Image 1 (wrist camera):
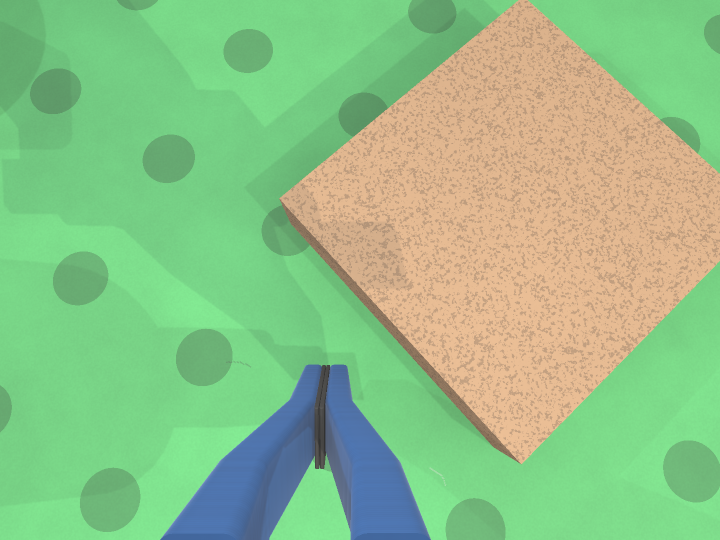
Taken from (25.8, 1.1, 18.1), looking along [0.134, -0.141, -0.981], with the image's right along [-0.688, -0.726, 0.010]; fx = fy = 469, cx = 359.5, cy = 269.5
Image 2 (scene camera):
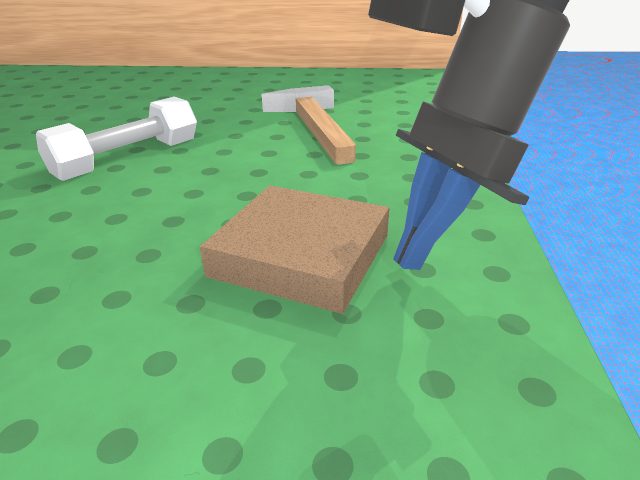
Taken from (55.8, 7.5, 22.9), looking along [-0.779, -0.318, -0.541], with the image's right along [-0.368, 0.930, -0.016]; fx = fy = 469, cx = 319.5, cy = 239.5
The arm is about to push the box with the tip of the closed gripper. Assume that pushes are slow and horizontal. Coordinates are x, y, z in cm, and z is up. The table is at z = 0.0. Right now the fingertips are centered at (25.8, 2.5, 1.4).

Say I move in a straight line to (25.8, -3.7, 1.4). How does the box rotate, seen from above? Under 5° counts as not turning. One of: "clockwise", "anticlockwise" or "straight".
straight

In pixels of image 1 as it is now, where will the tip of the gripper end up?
(450, 269)

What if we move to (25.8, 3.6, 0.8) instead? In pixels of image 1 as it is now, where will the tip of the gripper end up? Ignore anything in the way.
(303, 412)

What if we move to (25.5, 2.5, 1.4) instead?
(332, 397)

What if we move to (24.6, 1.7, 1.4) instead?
(366, 399)

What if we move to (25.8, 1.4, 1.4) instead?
(349, 367)

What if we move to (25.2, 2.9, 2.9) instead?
(326, 414)
